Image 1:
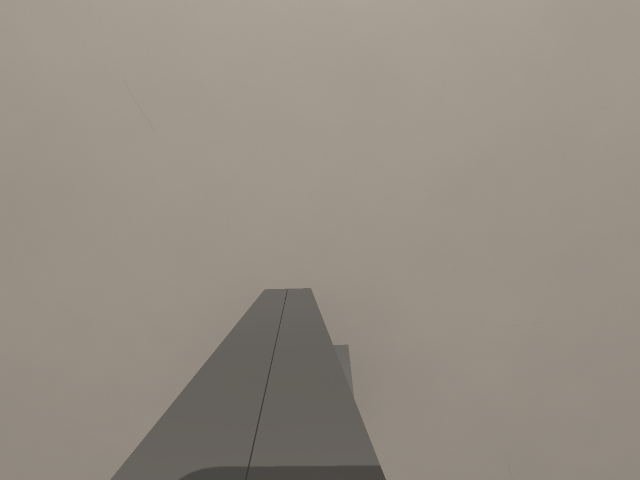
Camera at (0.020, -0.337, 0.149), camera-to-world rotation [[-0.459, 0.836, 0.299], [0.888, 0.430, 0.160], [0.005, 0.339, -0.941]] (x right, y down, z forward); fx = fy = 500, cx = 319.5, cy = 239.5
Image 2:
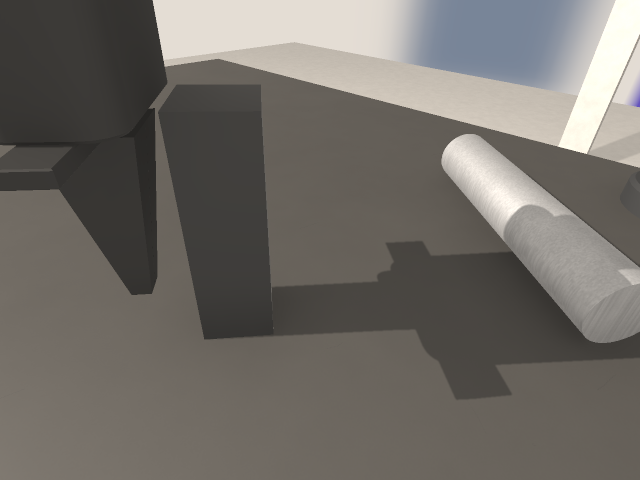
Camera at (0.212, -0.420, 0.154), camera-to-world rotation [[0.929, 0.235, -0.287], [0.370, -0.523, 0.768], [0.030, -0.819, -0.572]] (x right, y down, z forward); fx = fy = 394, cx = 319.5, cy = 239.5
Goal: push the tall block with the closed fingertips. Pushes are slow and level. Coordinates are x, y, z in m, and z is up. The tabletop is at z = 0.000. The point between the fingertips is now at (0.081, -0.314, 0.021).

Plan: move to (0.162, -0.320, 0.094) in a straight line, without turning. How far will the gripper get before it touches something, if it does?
About 0.018 m
